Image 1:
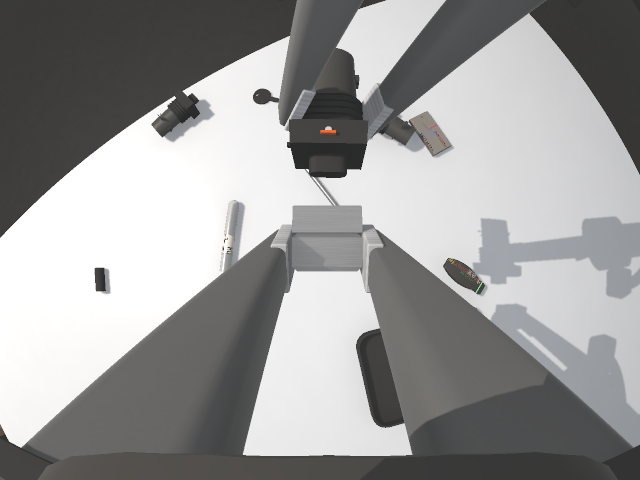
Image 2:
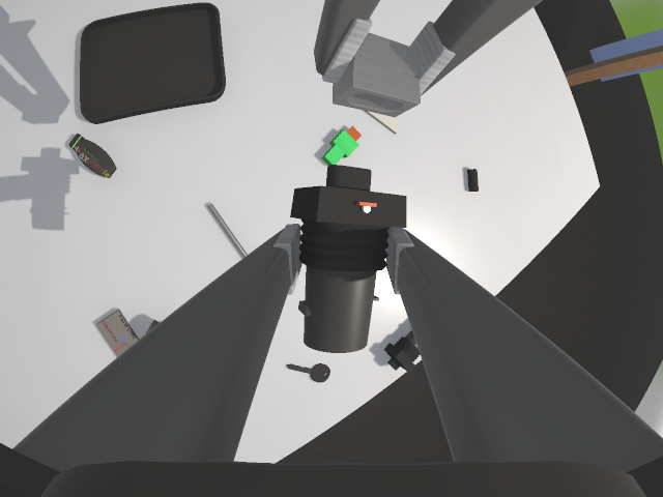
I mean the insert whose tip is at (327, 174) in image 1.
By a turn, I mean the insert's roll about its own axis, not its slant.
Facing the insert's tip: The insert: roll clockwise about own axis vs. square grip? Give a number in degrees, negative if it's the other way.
-25
